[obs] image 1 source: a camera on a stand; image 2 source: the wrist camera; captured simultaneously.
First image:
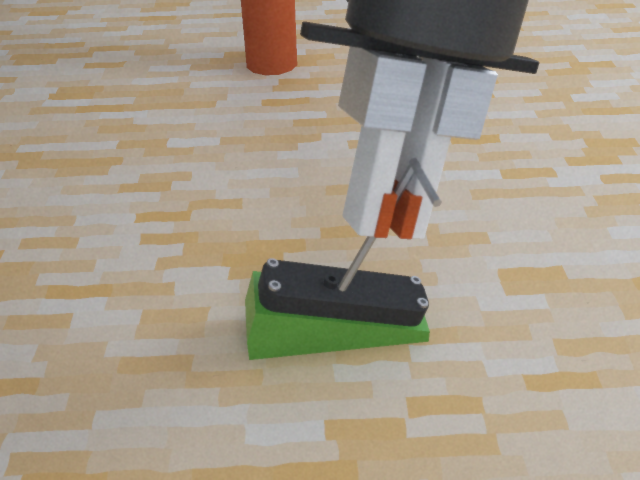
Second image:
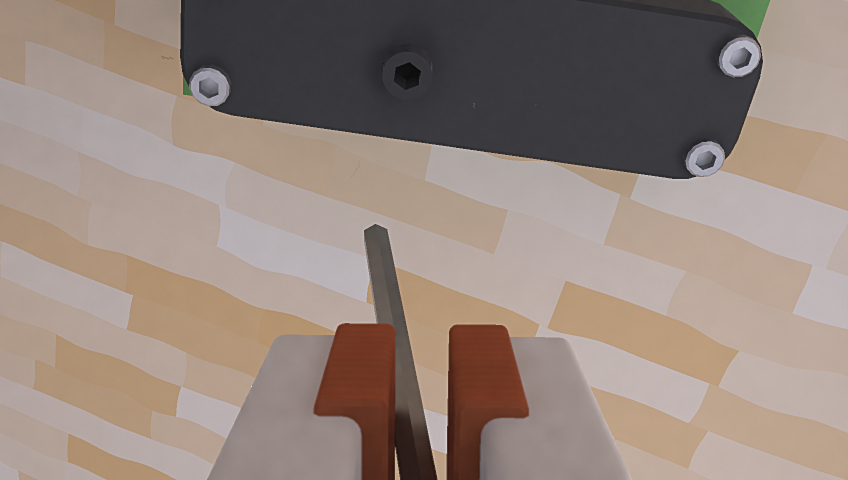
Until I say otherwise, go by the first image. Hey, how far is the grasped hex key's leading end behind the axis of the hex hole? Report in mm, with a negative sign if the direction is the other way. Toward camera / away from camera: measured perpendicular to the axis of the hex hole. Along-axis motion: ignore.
-21.6

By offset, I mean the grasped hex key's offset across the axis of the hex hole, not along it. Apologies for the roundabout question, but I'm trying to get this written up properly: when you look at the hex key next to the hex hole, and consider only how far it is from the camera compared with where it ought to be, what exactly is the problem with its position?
It's too close to the camera
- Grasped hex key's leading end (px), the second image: (375, 234)
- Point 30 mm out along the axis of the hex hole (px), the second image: (401, 149)
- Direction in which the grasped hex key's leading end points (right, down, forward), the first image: [-0.39, 0.74, 0.55]
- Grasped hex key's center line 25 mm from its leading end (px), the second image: (391, 325)
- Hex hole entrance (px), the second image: (407, 76)

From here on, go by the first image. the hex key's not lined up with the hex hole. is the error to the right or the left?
to the right

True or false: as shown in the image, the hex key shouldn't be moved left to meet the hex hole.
False
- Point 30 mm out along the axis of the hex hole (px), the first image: (347, 237)
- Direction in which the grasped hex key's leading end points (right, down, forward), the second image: [-0.14, -0.50, 0.85]
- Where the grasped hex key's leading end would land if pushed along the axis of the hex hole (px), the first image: (334, 307)

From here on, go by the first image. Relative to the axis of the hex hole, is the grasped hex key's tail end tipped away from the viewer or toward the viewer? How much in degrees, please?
3° away

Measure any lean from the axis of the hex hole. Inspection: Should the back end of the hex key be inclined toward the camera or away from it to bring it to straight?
The back end should be inclined 3° toward the camera.
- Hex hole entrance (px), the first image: (332, 278)
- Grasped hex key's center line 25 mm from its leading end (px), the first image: (362, 253)
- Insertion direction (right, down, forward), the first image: [-0.26, 0.76, 0.60]

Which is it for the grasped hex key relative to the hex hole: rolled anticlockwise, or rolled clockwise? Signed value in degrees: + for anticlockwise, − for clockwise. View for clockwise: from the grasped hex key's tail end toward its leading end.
8

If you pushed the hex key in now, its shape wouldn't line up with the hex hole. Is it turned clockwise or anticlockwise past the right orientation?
It's turned anticlockwise past it.
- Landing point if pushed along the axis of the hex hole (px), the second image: (379, 197)
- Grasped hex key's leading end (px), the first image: (341, 288)

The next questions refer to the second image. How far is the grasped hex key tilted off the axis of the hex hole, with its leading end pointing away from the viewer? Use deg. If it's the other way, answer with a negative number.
0

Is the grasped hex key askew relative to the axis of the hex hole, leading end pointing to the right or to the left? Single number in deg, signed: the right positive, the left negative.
-8

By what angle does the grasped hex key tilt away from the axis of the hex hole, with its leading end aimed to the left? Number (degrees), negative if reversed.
8
